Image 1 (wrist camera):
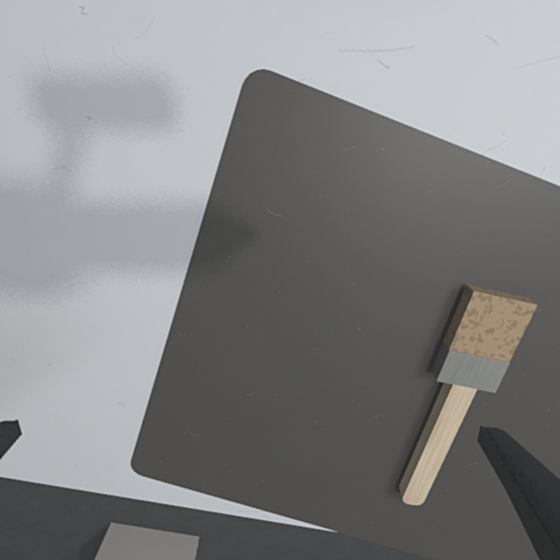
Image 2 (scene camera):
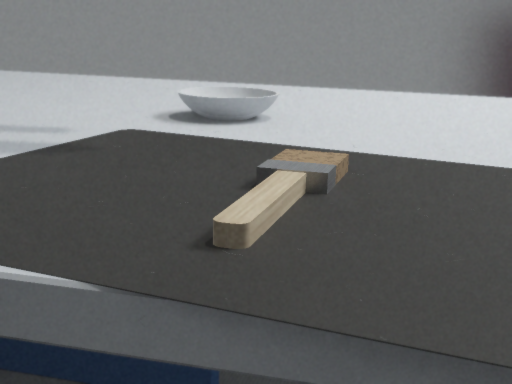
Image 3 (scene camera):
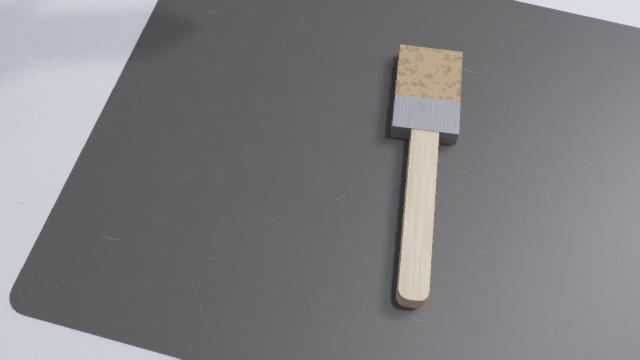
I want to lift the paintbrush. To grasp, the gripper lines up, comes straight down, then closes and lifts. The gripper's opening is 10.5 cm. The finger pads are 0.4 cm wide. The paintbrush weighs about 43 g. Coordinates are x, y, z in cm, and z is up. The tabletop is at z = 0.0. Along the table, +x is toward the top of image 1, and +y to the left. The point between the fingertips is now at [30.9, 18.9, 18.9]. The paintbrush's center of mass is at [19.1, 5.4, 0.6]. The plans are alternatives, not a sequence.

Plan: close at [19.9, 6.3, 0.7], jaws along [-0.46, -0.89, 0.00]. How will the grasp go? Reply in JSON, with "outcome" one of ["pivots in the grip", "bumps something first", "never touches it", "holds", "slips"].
{"outcome": "holds"}

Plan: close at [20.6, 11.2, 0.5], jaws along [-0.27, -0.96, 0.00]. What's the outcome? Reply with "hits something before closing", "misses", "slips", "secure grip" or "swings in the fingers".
hits something before closing

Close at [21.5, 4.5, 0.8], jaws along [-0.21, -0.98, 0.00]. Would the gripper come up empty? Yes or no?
No

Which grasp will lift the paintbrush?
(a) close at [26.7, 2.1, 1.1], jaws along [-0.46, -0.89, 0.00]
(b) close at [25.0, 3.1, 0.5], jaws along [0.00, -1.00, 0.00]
(b)

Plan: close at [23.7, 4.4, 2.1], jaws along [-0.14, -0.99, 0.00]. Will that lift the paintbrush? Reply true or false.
false

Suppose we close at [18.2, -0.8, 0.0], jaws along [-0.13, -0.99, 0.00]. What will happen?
A finger hits the paintbrush on the way in.

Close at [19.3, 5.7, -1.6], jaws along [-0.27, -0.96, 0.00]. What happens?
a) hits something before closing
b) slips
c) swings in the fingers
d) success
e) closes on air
a
